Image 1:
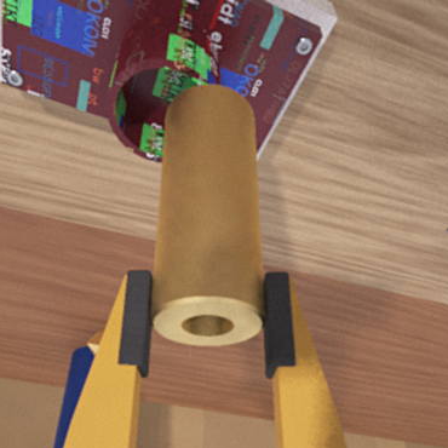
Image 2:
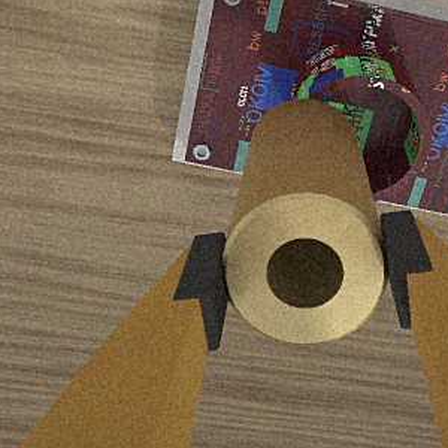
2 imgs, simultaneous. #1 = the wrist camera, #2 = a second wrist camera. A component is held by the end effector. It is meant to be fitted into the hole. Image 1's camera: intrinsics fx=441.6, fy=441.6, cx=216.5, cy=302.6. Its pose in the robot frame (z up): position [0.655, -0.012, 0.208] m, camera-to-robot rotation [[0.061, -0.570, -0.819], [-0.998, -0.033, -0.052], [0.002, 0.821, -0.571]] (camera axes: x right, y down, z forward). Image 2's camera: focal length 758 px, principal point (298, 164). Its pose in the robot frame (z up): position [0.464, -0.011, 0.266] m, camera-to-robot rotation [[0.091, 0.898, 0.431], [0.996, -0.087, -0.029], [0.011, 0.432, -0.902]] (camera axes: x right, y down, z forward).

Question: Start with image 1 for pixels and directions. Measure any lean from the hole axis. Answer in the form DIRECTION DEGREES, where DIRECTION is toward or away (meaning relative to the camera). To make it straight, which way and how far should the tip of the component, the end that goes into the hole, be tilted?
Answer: away 8

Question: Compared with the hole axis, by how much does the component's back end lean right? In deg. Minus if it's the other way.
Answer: 1
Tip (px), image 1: (210, 123)
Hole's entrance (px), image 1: (164, 116)
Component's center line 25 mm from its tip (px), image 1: (209, 175)
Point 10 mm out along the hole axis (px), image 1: (162, 132)
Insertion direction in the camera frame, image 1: [0.00, -0.82, 0.57]
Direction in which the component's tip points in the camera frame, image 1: [0.00, -0.89, 0.45]
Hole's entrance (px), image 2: (361, 141)
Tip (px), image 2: (304, 152)
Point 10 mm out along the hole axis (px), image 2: (364, 155)
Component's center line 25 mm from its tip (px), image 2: (304, 179)
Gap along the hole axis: 3.5 mm
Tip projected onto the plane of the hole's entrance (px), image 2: (304, 147)
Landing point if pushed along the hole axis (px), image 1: (210, 118)
